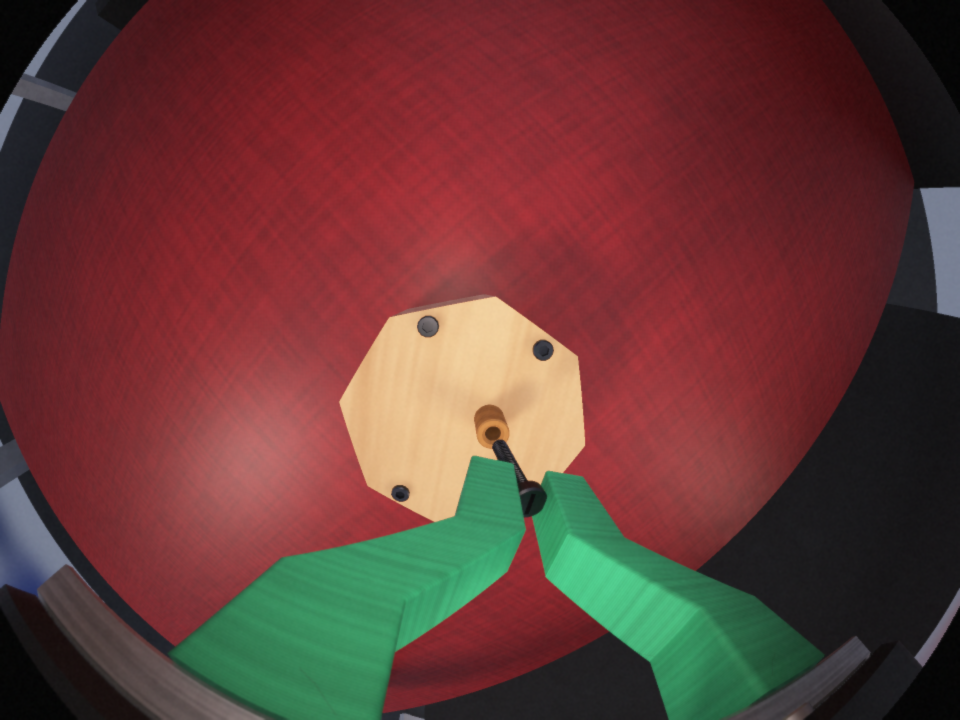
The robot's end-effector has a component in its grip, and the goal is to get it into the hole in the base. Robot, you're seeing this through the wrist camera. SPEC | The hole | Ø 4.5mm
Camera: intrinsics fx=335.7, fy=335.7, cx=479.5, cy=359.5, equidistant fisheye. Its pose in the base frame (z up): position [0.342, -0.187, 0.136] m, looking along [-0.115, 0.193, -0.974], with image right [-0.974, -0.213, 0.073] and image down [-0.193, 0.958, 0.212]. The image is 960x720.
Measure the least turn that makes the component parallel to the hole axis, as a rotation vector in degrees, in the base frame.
[1, 7, 0]
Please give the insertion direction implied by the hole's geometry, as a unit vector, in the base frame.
[0.00, 0.00, -1.00]
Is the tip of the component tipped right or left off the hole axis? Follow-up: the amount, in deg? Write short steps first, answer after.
Tip at [499, 445]
20 mm back along its center line: [522, 490]
If it were straight, that would be at [511, 489]
The difference has a component of 10.4 px right
At about 4.9 px/mm, that's 10.4 / 4.9 = 2.1 mm
Its rear end leans asin(2.1 / 20) = 6° that way, so its tip points left
Final answer: Left, 6°
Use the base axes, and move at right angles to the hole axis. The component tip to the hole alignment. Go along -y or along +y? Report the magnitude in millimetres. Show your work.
Move right ≈ -0.8 mm, along [-0.89, -0.45, 0.00]
Move to the far side ≈ 0.6 mm, along [-0.45, 0.89, 0.00]
y: -0.8 × -0.45 + 0.6 × 0.89 = 0.9 mm
Final answer: +y, 0.9 mm
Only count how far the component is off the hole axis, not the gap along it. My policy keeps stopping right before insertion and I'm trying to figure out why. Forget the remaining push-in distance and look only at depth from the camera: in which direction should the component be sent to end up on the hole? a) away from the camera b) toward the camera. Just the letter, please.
a
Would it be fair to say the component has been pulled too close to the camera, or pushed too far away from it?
pulled
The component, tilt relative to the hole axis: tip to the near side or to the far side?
Near side
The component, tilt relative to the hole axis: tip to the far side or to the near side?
Near side
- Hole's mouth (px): [493, 434]
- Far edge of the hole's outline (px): [495, 441]
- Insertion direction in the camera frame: [-0.07, -0.21, 0.97]
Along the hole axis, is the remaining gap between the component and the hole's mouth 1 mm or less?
No
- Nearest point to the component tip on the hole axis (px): [496, 448]
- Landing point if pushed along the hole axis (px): [495, 432]
